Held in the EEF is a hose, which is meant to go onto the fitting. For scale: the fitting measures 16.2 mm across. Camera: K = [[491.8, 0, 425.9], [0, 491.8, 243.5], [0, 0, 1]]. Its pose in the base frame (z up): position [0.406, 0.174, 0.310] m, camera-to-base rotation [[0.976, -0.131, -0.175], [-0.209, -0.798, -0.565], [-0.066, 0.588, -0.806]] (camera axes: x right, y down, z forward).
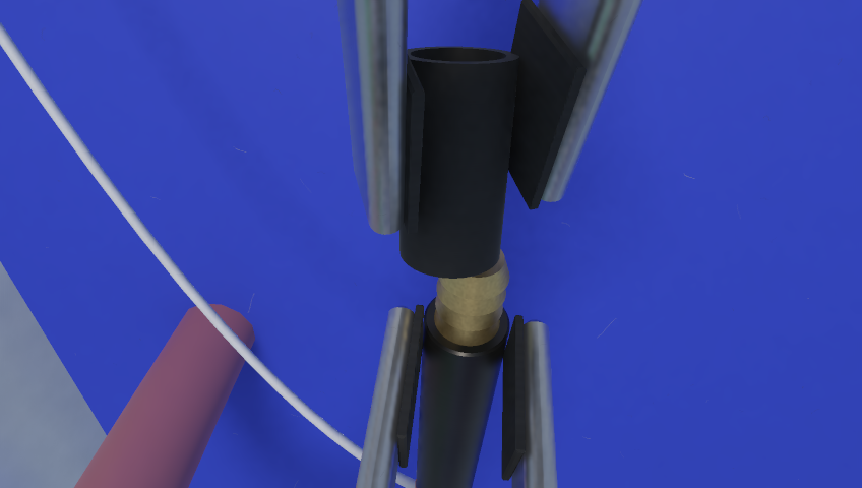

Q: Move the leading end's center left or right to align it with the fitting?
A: Right
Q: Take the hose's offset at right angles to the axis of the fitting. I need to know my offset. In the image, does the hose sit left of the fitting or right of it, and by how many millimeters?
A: Left of it, 5.6 mm
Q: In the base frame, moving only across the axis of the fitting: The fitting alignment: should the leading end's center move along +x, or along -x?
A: +x
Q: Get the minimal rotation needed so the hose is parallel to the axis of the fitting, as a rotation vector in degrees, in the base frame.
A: [13, -3, -2]
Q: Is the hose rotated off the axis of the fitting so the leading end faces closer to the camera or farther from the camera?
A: Closer
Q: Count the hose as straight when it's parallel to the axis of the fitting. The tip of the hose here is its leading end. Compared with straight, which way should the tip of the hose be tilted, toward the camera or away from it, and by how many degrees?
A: Away from the camera, 14°
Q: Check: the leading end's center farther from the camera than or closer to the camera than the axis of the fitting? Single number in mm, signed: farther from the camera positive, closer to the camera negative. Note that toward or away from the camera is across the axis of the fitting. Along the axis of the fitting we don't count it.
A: -2.4
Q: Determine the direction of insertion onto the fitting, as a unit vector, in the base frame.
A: [-0.25, -0.96, -0.11]
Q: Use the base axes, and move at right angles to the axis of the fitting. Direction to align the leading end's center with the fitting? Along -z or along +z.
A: -z
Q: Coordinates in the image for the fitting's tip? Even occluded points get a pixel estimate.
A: (475, 256)
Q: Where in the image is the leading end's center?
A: (449, 252)
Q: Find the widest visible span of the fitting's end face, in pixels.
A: 58 px
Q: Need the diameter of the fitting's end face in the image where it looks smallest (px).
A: 40 px
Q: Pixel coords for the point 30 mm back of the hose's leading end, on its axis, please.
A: (455, 108)
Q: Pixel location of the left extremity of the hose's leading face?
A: (400, 248)
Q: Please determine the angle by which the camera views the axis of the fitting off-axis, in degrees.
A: 47 deg
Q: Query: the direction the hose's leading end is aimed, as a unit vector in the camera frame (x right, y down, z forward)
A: [-0.01, 0.88, 0.48]
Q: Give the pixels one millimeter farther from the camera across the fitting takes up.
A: 3.2
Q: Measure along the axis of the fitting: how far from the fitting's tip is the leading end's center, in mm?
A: 2.6 mm
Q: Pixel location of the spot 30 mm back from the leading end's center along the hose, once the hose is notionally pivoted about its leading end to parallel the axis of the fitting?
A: (461, 123)
